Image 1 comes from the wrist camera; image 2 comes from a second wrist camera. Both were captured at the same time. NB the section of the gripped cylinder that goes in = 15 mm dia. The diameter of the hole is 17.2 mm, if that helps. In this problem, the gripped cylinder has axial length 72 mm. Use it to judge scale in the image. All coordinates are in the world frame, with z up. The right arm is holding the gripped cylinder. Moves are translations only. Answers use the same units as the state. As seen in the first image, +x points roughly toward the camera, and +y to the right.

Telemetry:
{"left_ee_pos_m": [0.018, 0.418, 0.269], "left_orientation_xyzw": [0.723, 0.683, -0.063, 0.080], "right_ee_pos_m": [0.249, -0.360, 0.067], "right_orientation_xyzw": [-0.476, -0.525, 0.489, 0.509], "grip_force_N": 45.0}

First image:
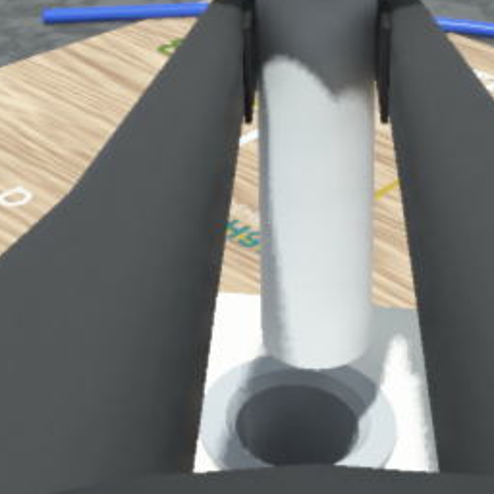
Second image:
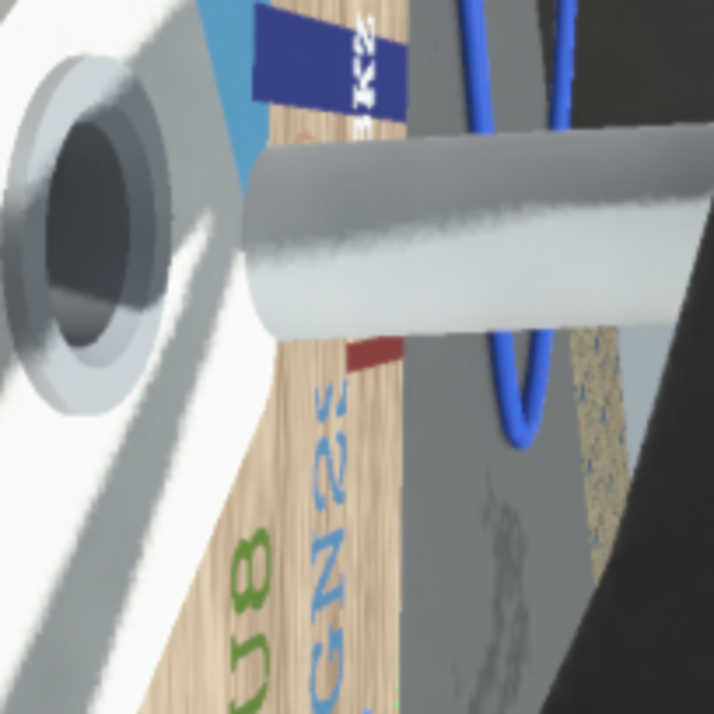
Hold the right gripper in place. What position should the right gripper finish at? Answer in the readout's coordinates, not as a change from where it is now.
[0.249, -0.360, 0.067]

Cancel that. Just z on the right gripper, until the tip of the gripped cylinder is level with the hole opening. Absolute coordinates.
[0.249, -0.360, 0.054]
